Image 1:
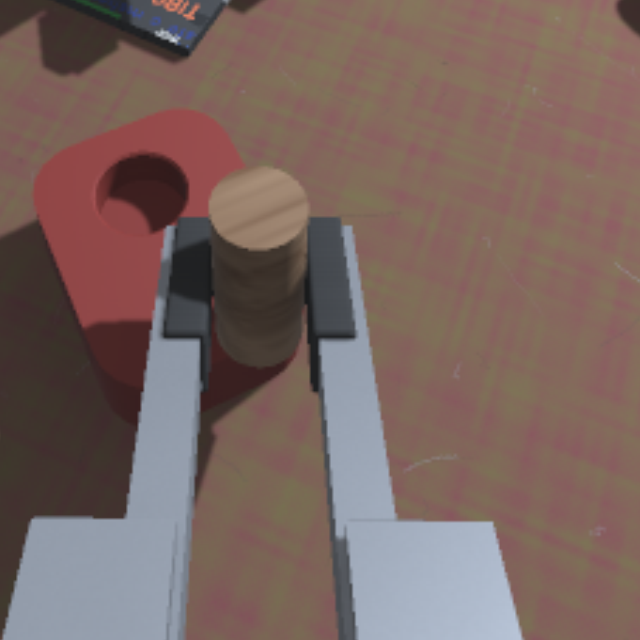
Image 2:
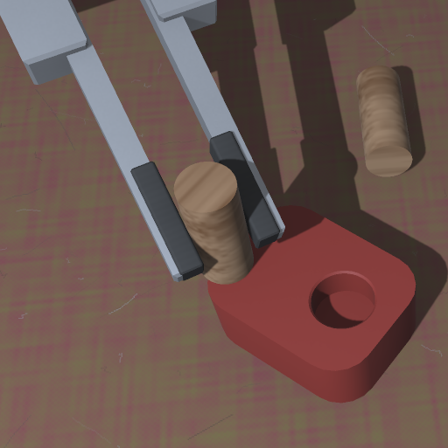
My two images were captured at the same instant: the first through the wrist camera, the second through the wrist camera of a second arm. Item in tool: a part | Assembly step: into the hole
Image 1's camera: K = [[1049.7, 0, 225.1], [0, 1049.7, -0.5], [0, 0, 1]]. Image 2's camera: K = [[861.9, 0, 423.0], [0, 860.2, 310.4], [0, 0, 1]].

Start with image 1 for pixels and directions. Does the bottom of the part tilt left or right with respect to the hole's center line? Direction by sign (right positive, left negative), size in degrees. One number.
+1

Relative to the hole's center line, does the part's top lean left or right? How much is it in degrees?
1 degree left

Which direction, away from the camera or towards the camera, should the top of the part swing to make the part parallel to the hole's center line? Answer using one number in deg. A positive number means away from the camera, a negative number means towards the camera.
-5

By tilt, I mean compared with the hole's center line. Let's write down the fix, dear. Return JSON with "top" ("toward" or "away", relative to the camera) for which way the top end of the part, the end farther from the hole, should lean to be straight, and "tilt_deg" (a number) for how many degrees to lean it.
{"top": "toward", "tilt_deg": 5}

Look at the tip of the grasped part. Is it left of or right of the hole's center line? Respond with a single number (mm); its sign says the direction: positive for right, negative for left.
+21.9

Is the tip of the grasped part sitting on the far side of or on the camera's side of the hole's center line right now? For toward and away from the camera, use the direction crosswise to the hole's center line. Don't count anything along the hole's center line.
Camera's side

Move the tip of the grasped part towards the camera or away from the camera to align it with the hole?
Away

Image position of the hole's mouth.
[140, 192]

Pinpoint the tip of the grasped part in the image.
[259, 326]

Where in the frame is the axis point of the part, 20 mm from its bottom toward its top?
[258, 268]

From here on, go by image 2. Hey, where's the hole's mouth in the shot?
[342, 299]

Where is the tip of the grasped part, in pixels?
[226, 260]

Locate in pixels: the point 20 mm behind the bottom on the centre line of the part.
[216, 225]

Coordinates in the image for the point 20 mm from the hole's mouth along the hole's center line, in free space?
[337, 261]

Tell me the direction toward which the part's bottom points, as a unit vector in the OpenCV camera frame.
[-0.06, 0.45, 0.89]

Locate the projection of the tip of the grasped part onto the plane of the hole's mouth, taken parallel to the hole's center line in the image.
[227, 262]

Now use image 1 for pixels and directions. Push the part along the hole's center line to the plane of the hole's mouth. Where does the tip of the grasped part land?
[259, 328]

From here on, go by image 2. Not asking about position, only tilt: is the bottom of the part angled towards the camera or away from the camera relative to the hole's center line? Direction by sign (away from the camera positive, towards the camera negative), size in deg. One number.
+5

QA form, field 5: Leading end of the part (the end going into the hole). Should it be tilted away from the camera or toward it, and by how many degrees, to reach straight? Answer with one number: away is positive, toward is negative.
-5°
